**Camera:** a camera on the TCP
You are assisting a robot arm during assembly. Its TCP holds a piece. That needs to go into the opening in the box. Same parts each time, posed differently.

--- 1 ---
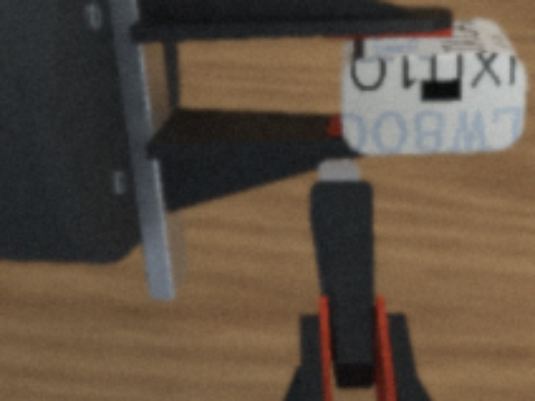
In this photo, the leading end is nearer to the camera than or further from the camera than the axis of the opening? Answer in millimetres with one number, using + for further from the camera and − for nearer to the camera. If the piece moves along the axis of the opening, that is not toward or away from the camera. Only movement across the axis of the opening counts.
2

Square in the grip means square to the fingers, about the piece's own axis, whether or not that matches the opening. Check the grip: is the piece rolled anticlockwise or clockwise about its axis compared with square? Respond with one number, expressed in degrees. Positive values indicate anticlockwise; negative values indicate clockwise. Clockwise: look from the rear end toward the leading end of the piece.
0

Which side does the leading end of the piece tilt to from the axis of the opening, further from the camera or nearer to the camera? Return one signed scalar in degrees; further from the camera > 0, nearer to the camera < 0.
-14
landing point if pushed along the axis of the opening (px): (340, 111)

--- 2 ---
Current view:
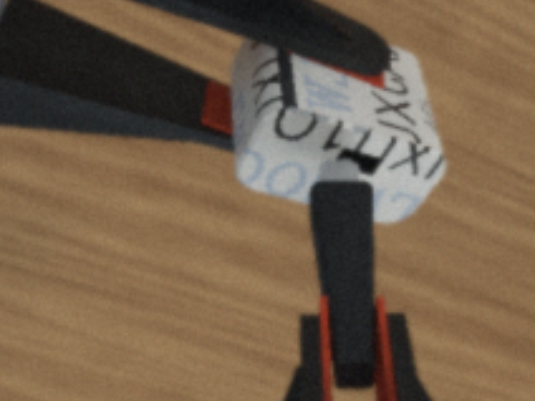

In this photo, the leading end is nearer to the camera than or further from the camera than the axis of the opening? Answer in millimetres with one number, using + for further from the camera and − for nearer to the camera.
-2

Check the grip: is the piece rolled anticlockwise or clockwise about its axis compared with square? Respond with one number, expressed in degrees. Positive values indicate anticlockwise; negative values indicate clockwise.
0

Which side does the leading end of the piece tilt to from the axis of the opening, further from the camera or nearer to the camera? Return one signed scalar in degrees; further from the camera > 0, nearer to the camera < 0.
9
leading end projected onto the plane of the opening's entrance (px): (336, 156)

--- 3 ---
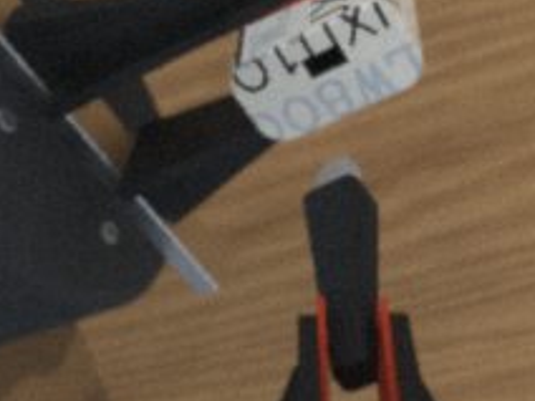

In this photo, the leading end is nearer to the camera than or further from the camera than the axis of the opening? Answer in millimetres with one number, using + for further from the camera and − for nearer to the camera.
4

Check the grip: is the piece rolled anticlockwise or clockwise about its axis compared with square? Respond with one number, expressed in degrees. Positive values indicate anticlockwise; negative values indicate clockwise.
31

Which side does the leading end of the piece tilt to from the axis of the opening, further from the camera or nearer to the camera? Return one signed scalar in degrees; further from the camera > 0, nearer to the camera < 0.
1
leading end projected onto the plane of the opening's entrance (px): (335, 80)

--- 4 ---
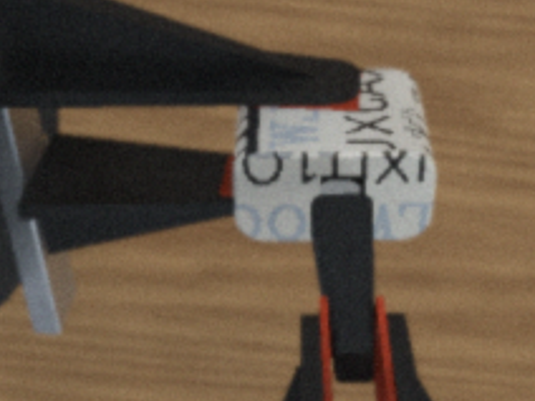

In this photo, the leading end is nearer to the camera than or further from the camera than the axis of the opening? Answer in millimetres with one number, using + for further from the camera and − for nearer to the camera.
-1

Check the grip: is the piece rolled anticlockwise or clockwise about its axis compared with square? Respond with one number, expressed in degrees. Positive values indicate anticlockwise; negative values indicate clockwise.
0

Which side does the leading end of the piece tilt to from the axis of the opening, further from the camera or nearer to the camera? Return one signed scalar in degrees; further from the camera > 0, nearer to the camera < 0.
7
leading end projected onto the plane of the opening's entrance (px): (338, 180)

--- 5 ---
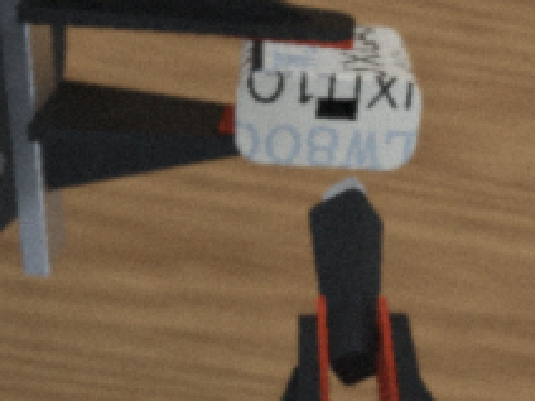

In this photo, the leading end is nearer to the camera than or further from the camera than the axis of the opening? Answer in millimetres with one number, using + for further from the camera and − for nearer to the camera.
3

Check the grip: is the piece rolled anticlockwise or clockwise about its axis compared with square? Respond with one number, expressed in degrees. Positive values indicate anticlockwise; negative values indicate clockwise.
31

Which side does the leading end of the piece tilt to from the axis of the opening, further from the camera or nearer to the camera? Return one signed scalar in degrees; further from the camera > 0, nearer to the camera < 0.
0
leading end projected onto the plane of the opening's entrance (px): (336, 126)
